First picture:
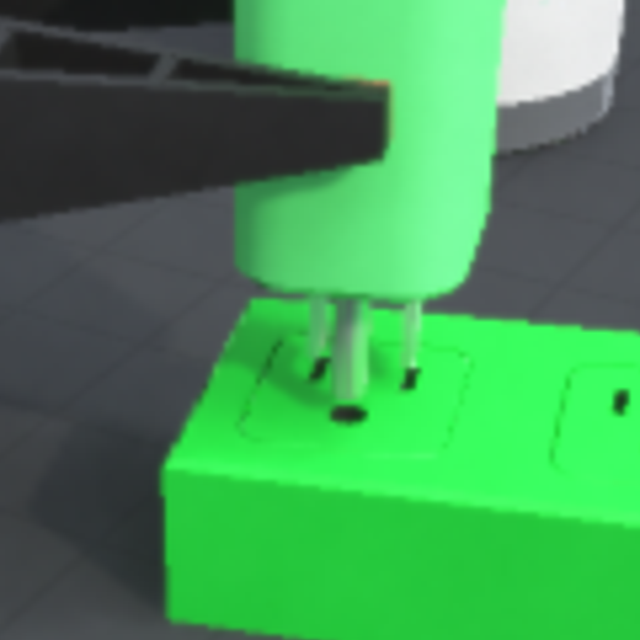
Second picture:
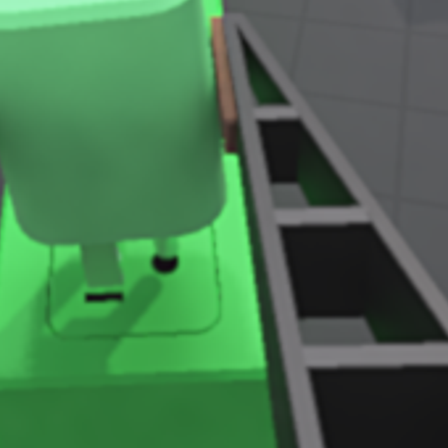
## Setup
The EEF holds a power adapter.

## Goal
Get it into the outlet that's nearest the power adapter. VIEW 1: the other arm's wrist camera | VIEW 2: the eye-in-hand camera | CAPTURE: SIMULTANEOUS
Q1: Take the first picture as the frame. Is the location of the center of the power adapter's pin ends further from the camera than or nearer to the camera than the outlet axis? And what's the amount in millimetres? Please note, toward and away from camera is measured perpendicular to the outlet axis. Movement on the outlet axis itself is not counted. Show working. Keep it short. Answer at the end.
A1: The first picture: tip at [356, 373], outlet at [357, 393]
The second picture: tip at [134, 250], outlet at [132, 263]
Let g be the gap along the axis, d the offset away from the first picture's camera, and s the offset to the right in the first picture
s ≈ -0.2 mm
In the first picture it looks 2.7 mm out along the axis: 0.87 g + 0.5 d = 2.7
In the second picture it looks 0.7 mm across the axis (right is positive): -1.0 d - 0.06 s = 0.7
Solving: g = 3.5 mm, d = -0.7 mm
=> nearer, 0.7 mm
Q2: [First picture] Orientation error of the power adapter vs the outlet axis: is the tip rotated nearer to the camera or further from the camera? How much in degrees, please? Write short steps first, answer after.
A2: Tip at [356, 373]
30 mm back along its center line: [366, 156]
If it were straight, that would be at [364, 159]
The difference has a component of 2.8 px further from the camera
At about 3.3 px/mm, that's 2.8 / 3.3 = 0.8 mm
Its top leans asin(0.8 / 30) = 2° that way, so its tip points nearer to the camera
=> nearer, 2°
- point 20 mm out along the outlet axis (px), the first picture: [362, 257]
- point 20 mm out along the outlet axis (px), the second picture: [120, 183]
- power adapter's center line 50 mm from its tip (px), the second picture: [93, 31]
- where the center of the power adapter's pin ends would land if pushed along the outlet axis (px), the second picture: [136, 263]
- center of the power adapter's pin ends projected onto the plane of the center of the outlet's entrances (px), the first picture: [355, 395]
